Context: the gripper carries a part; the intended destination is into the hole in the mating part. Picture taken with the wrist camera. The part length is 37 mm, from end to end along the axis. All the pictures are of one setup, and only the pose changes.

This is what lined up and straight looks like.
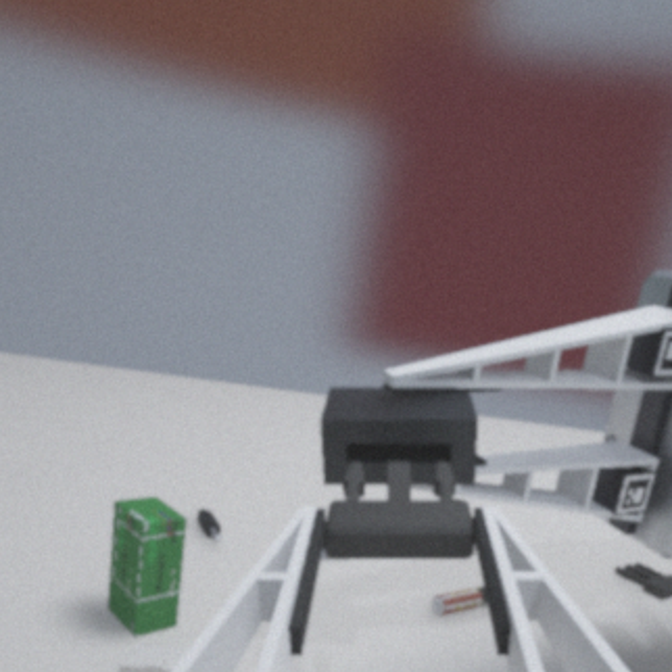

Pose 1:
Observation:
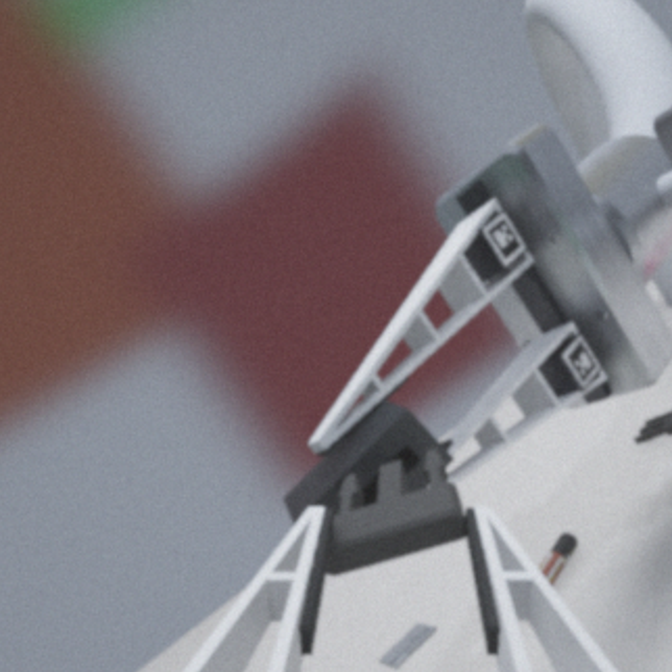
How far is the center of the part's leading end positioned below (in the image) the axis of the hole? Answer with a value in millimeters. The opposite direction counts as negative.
-6.4
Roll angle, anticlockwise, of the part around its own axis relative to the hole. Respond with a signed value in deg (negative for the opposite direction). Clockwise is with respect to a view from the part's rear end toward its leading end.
-22

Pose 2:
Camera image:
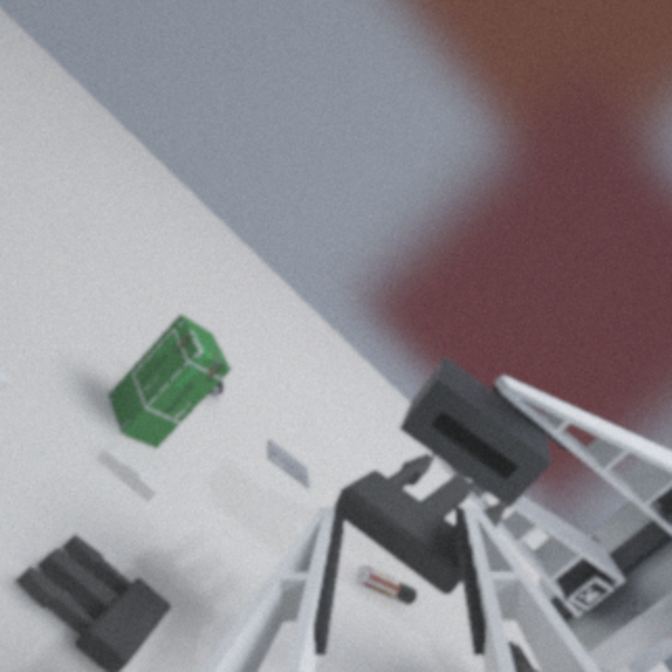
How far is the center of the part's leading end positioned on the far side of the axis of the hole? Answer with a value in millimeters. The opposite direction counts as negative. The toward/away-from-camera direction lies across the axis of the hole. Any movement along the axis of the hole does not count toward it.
-1.2
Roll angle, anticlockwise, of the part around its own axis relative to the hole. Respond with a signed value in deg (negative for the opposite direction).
11

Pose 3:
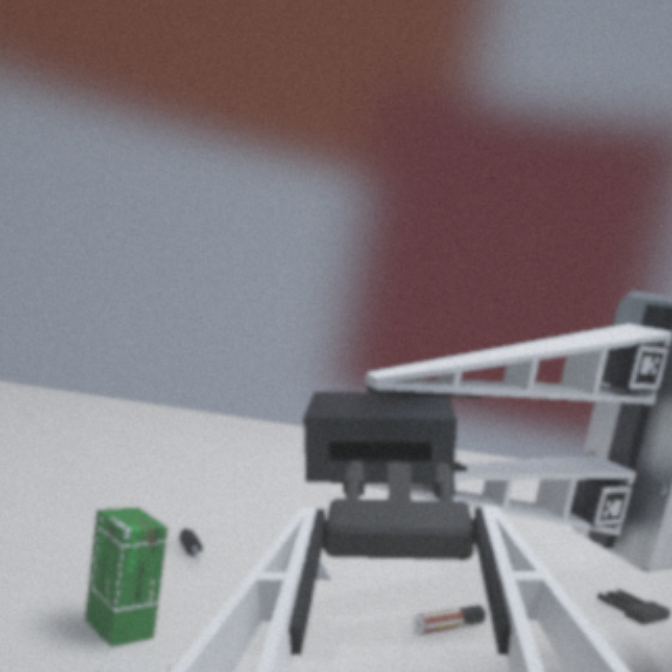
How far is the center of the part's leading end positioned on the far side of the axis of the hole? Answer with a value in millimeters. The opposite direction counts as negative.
-0.2
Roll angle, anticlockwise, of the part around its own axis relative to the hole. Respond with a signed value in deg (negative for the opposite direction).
0
